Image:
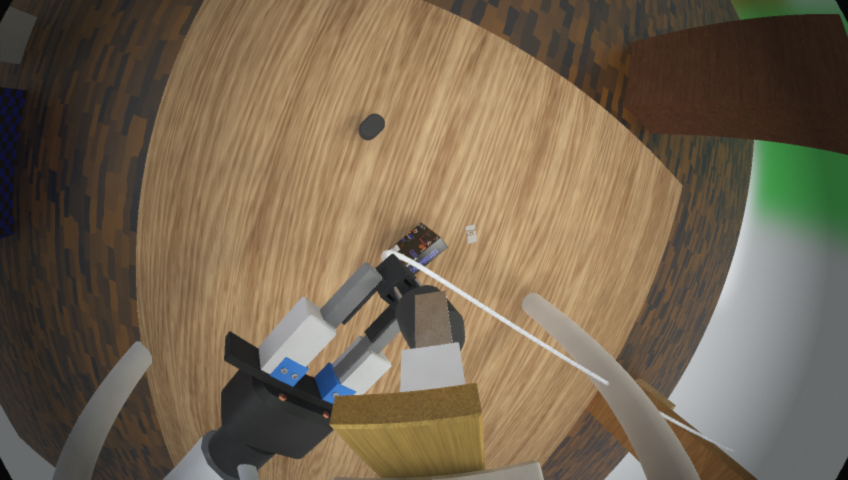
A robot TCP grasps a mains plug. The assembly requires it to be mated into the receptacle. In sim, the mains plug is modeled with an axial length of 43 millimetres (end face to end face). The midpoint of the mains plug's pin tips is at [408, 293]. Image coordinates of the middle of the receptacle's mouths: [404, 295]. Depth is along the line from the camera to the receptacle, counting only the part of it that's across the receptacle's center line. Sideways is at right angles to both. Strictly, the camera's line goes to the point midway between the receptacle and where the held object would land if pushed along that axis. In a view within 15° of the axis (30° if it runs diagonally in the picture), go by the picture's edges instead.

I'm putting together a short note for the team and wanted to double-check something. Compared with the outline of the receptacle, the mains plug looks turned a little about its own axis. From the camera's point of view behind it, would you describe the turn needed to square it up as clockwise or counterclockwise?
Counterclockwise

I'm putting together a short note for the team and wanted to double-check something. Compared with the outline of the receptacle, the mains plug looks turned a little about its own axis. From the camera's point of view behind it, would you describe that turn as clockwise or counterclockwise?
Clockwise

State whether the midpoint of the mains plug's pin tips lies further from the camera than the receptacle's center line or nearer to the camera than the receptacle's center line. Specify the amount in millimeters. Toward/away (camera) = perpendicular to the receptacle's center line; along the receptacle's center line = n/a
1 mm nearer

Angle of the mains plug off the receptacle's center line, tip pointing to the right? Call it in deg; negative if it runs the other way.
-1
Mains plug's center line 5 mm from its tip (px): [411, 298]
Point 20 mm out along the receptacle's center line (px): [418, 316]
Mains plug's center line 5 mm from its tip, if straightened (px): [411, 298]
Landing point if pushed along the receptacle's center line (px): [407, 292]
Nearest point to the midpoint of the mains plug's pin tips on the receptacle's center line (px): [405, 296]
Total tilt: 1 degree
